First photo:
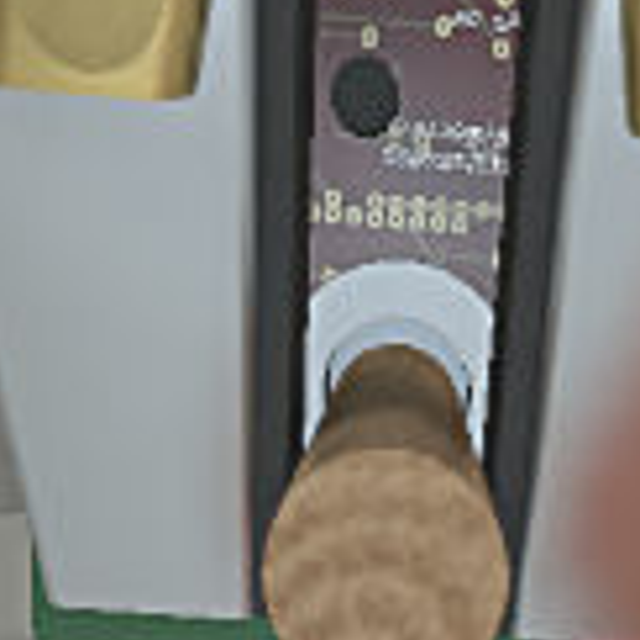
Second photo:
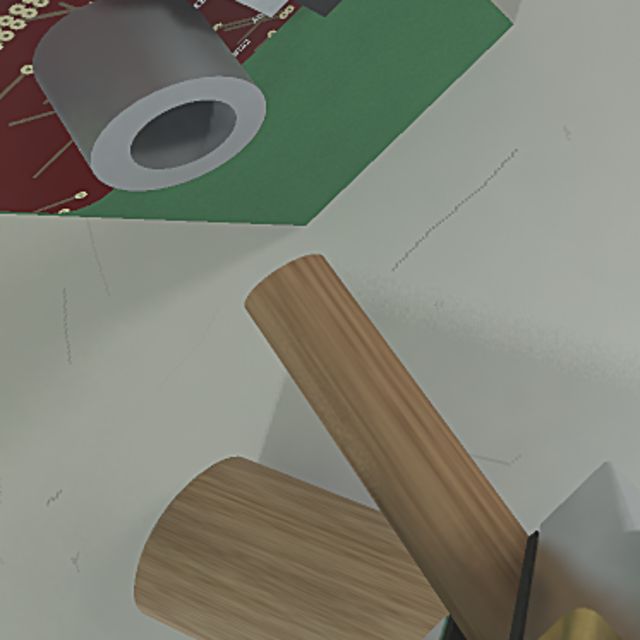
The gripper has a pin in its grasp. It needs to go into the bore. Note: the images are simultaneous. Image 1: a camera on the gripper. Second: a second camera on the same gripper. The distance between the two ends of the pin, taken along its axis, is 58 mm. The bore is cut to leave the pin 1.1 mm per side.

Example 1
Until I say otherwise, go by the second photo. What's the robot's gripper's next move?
It's lined up and straight, so guide it straight in.
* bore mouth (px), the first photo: (396, 396)
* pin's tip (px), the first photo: (395, 415)
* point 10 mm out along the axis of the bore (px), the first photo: (395, 407)
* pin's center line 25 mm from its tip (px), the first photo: (392, 463)
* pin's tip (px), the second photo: (286, 282)
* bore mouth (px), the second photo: (186, 135)
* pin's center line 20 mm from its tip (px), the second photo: (413, 462)
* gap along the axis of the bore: 19.6 mm
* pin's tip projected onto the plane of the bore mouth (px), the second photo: (184, 134)
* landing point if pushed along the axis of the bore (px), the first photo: (397, 391)

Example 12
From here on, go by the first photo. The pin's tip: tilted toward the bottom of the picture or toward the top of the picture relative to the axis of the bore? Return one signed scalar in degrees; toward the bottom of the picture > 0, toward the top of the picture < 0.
-0.5
